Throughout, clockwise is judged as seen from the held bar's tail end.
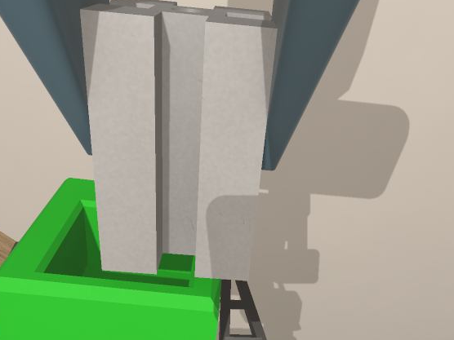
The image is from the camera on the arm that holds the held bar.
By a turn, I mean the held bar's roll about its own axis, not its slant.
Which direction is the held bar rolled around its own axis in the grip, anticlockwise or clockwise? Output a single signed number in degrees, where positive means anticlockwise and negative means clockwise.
0.0

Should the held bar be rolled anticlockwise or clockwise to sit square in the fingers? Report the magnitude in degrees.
0.0 degrees
